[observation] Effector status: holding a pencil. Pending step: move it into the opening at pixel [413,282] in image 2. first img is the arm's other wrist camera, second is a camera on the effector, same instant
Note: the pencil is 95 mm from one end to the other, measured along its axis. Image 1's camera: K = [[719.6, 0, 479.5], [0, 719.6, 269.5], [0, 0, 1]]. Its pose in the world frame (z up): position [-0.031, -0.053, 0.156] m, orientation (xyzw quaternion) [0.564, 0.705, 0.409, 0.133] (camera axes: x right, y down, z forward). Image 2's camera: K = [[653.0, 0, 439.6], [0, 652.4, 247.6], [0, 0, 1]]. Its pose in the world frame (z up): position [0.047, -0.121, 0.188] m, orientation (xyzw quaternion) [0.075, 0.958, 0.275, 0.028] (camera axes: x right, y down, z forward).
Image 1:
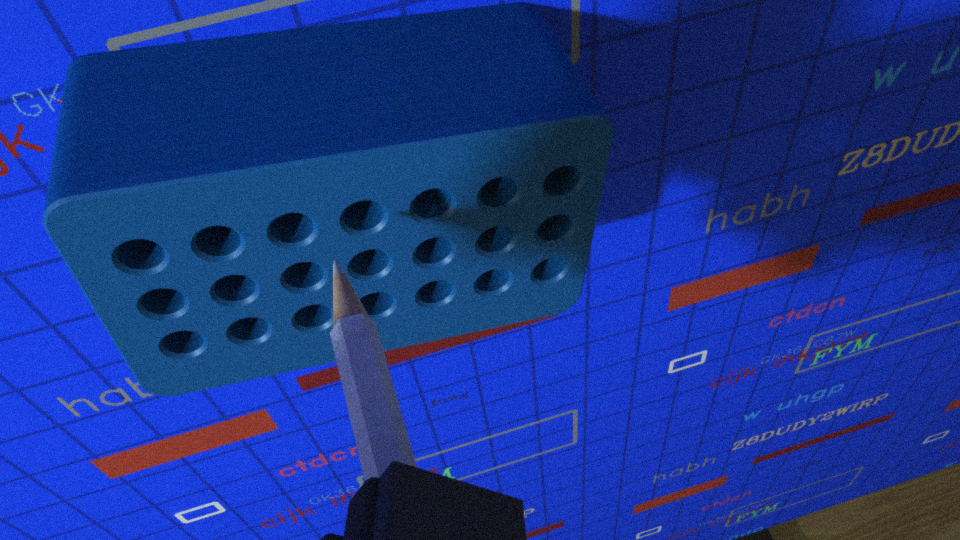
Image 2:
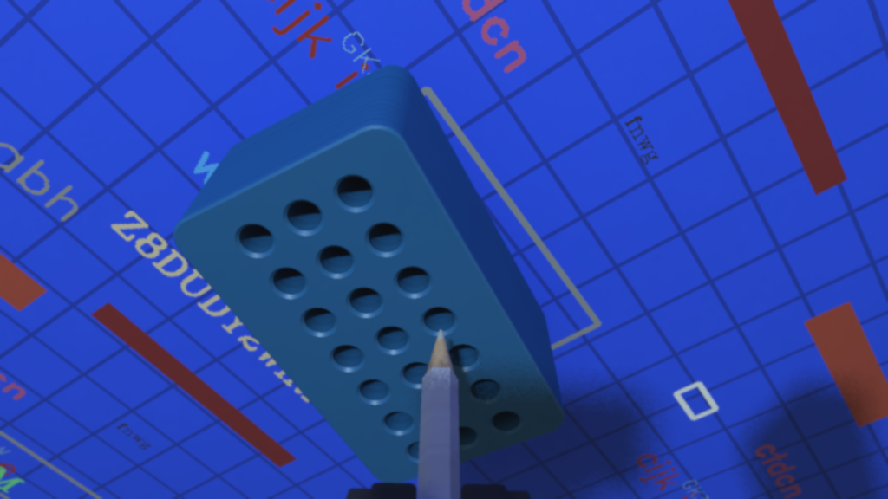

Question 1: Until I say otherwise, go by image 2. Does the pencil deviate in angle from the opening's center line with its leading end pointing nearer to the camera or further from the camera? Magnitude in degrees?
nearer, 3°
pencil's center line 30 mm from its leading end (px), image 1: (370, 394)
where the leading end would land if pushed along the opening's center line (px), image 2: (441, 295)
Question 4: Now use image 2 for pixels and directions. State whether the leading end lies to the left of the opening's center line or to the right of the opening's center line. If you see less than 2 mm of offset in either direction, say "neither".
right
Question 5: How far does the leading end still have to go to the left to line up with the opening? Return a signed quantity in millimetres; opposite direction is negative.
7.7
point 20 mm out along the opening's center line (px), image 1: (304, 305)
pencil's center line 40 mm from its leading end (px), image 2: (438, 468)
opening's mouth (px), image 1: (292, 231)
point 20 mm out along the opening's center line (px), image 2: (409, 331)
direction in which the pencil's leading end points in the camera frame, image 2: [0.01, -0.57, 0.82]
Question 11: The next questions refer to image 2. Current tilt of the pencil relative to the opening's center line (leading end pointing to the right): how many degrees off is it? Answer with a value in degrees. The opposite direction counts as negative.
0
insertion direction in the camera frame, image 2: [0.01, -0.53, 0.85]
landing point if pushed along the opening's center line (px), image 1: (324, 208)
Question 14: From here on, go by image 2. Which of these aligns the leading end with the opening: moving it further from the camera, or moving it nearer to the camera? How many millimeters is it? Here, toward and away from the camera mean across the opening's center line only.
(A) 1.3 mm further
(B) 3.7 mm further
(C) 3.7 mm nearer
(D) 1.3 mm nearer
C
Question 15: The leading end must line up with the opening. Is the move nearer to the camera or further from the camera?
nearer
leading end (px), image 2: (440, 330)
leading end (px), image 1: (335, 261)
